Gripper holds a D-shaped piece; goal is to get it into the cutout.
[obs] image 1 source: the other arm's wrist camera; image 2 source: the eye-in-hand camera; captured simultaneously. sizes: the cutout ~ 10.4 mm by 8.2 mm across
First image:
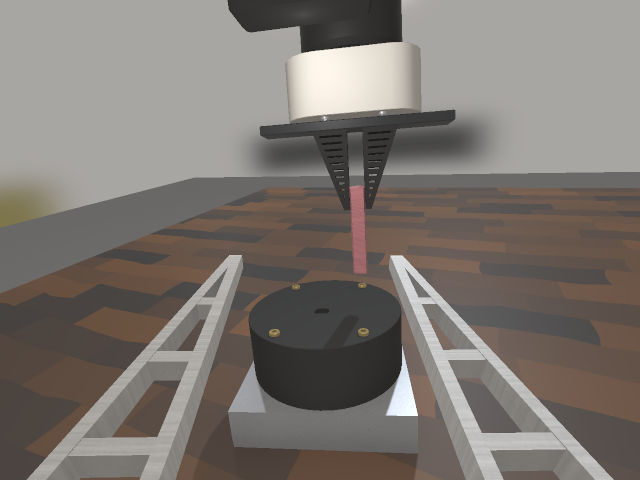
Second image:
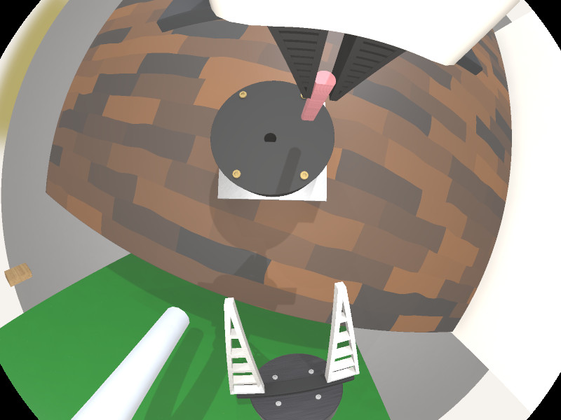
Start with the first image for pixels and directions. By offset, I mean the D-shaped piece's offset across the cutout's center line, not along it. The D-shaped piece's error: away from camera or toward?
Away from the camera.

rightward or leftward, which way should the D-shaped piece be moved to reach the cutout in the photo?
leftward

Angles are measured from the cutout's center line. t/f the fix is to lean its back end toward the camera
false
